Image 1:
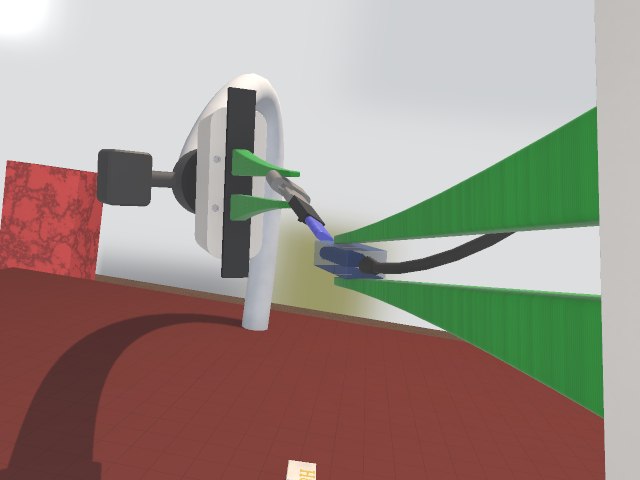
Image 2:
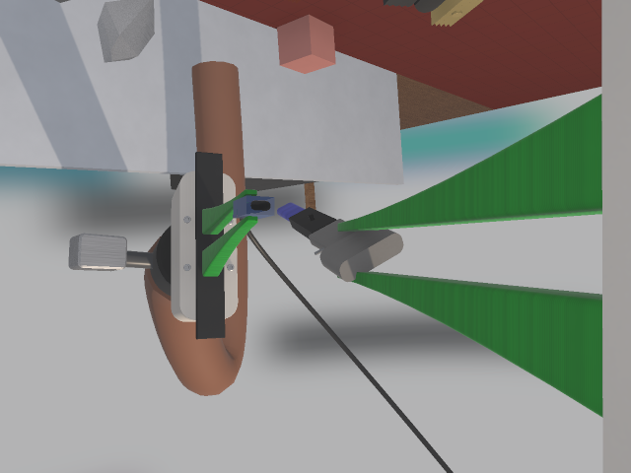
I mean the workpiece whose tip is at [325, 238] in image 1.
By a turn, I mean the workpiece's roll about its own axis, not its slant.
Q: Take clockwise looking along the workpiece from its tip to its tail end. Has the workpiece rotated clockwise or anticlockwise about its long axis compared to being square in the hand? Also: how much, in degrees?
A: clockwise, 30°

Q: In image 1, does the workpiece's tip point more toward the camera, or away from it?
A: toward
